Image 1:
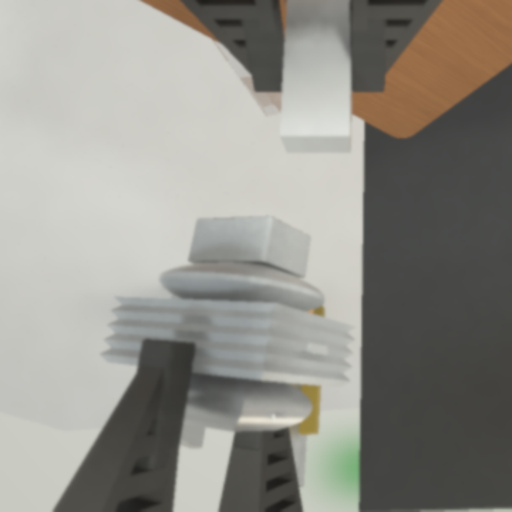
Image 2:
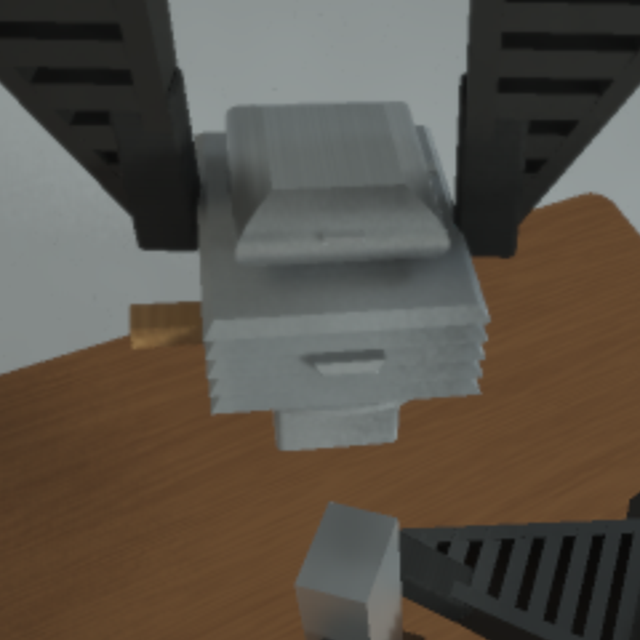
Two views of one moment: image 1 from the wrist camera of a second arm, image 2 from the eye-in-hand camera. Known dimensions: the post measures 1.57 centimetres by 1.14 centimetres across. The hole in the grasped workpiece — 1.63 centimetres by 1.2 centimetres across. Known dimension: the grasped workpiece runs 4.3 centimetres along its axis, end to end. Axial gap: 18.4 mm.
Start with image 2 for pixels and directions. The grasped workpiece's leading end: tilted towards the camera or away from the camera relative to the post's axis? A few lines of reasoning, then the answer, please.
Leading end at (329, 394)
30 mm back along its center line: (330, 230)
If it were straight, that would be at (312, 243)
The difference has a component of 11.4 px away from the camera
At about 5.24 px/mm, that's 11.4 / 5.24 = 2.2 mm
Its rear end leans asin(2.2 / 30) = 4° that way, so its leading end points towards the camera
=> towards
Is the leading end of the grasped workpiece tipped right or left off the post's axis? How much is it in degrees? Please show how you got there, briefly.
Leading end at (329, 394)
30 mm back along its center line: (330, 230)
If it were straight, that would be at (312, 243)
The difference has a component of 19.4 px right
At about 7.81 px/mm, that's 19.4 / 7.81 = 2.5 mm
Its rear end leans asin(2.5 / 30) = 5° that way, so its leading end points left
=> left, 5 degrees
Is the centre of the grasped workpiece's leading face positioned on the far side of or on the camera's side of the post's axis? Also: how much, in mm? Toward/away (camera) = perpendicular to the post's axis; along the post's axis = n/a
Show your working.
Image 2: leading end at (329, 394), post at (347, 550)
Image 1: leading end at (254, 227), post at (317, 144)
Let g be the gap along the axis, d the offset away from image 2's camera, and s the offset to the right in image 2
s ≈ 0.1 mm
In image 2 it looks 23.4 mm out along the axis: 0.53 g + 0.85 d = 23.4
In image 1 it looks 20.0 mm out along the axis: 0.94 g + 0.18 d - 0.3 s = 20.0
Solving: g = 18.2 mm, d = 16.2 mm
=> far side, 16.2 mm
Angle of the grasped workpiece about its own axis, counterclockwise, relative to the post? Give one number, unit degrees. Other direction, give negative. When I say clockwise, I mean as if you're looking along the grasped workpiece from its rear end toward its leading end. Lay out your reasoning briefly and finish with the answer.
Across its leading end, its midline runs from (271, 398) to (387, 390)
Matched to the post, that would run from (275, 380) to (385, 408)
So it's rolled about 26° counterclockwise
=> 26
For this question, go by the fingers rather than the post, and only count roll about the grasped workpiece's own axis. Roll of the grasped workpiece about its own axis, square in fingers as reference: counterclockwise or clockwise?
counterclockwise
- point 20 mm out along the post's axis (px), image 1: (314, 228)
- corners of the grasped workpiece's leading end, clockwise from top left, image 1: (194, 218), (271, 215), (313, 236), (240, 238)
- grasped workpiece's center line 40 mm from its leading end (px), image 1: (222, 410)
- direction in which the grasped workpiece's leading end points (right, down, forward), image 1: [0.10, -0.93, 0.35]
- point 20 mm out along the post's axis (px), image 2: (338, 474)
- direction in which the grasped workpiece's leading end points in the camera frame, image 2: [-0.07, 0.68, 0.73]
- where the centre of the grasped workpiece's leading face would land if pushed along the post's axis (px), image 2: (338, 466)
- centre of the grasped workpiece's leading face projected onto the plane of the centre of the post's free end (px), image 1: (259, 154)
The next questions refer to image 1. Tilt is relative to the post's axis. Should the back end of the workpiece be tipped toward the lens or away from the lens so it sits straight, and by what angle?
Away from the lens, 2°
